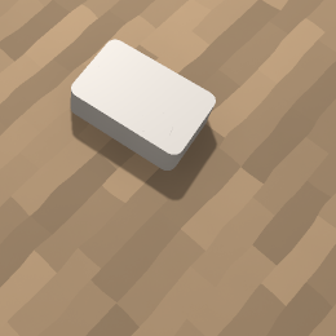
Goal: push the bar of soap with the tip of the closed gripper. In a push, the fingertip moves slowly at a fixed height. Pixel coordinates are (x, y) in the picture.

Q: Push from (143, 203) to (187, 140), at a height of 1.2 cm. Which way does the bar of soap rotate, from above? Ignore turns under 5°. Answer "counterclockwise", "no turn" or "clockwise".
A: counterclockwise

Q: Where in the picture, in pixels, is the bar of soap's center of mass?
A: (140, 103)

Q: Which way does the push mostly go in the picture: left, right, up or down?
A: up
